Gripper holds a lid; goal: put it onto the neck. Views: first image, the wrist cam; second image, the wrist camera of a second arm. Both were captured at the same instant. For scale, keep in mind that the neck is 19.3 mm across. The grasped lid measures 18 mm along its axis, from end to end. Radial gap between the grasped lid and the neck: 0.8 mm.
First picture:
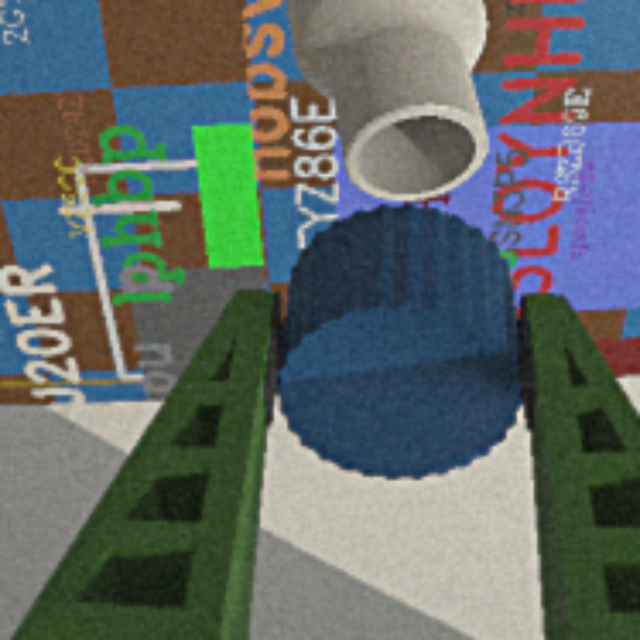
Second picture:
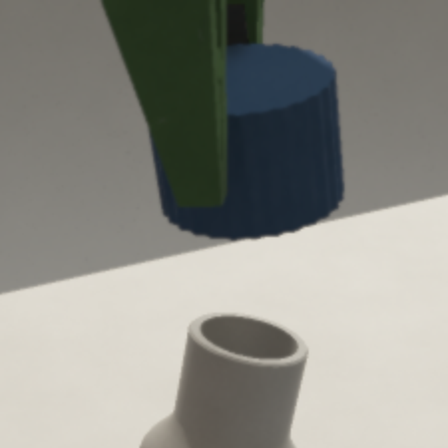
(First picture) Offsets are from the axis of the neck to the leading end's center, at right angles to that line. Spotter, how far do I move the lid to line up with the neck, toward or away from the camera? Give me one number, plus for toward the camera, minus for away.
-4.0 mm

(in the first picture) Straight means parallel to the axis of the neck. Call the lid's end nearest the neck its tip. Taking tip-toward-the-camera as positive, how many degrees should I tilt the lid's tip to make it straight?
17 degrees

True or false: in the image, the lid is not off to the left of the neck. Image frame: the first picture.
False

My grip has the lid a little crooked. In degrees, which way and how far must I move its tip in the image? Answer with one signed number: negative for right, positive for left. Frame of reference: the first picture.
7°
